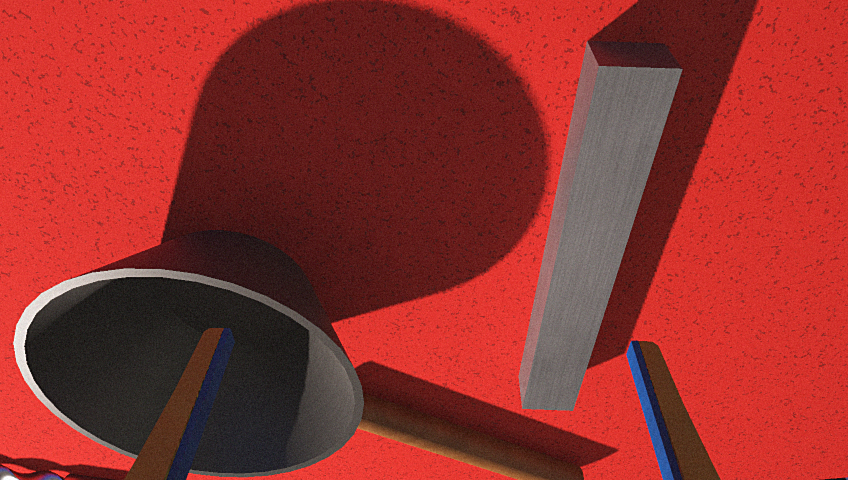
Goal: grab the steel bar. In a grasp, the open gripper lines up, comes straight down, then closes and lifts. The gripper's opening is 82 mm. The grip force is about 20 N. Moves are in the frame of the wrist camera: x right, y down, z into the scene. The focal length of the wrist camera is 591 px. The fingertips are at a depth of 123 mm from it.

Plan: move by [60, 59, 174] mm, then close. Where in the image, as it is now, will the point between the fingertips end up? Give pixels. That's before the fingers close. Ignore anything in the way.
[546, 398]

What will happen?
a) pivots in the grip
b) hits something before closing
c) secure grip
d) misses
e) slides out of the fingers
d
